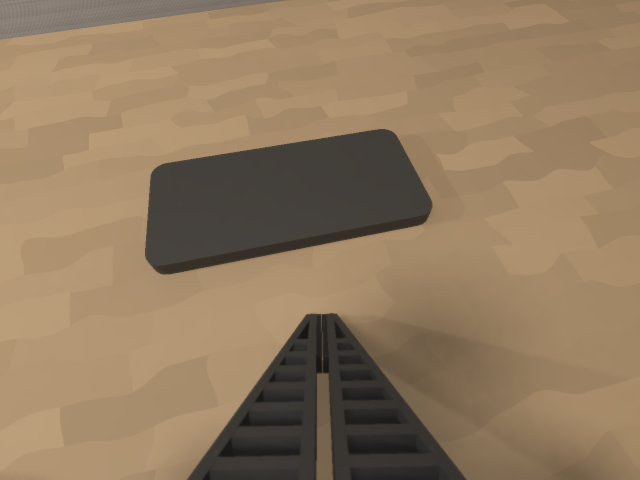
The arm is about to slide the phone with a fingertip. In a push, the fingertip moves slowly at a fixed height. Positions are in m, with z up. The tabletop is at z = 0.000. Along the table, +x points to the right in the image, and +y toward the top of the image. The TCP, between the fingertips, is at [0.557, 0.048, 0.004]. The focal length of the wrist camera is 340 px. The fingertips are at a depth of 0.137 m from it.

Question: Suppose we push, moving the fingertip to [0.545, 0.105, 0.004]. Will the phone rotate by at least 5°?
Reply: No
